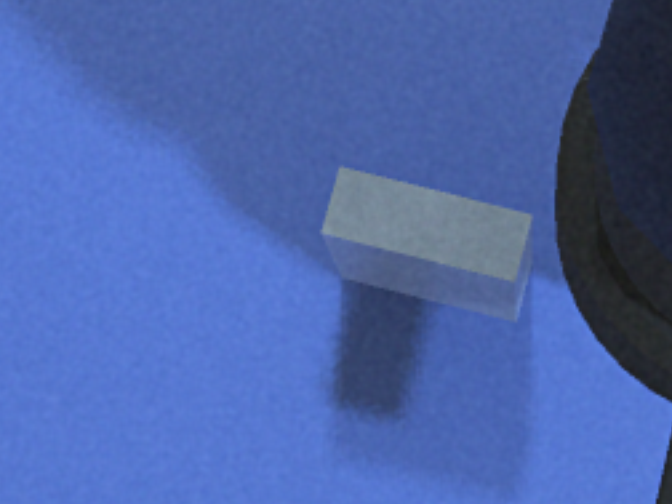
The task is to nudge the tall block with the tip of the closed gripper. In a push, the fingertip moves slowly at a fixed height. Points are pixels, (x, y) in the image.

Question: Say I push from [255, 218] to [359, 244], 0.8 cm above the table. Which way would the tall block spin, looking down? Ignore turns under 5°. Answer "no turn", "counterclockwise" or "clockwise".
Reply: no turn
